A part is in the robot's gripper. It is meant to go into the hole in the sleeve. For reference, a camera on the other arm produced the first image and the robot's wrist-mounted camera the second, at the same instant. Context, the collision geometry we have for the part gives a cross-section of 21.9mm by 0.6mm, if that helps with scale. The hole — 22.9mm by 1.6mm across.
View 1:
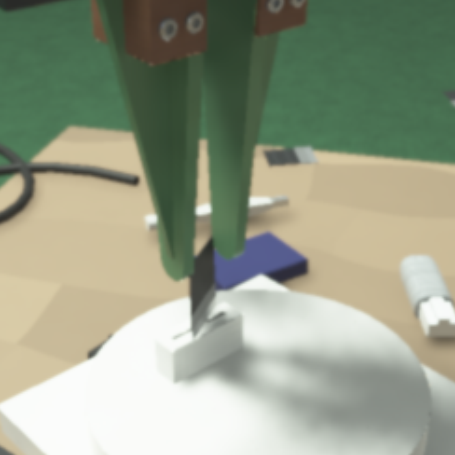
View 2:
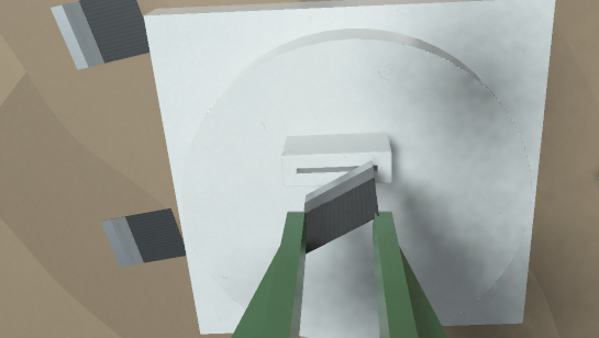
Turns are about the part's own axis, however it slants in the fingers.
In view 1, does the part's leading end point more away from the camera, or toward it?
Away

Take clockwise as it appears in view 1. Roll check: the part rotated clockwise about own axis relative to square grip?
No

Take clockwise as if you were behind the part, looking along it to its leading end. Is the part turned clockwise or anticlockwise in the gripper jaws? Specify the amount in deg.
31.3° anticlockwise
